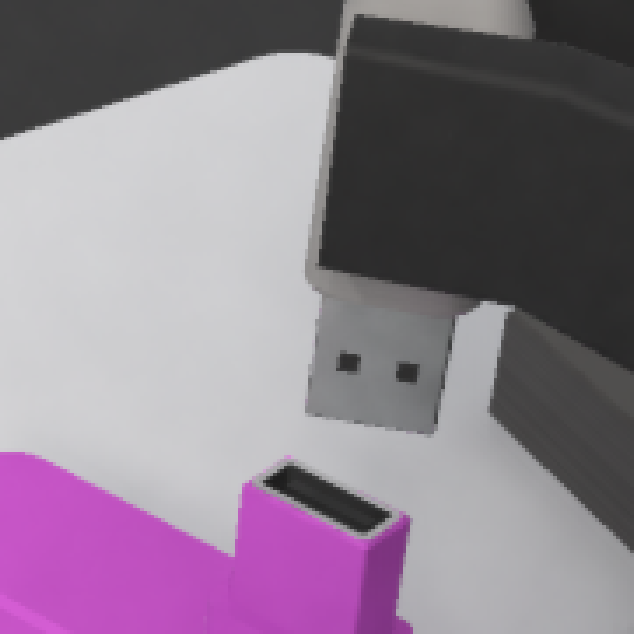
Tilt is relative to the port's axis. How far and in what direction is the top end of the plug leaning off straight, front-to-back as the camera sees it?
6° away from the camera
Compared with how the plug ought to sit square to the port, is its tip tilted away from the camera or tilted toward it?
Toward it
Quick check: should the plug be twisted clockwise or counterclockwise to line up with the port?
clockwise
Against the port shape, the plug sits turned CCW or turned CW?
CCW
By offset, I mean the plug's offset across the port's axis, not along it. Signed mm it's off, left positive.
-3 mm
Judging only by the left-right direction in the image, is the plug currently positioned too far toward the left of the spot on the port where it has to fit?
No
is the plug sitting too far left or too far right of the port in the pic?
too far right
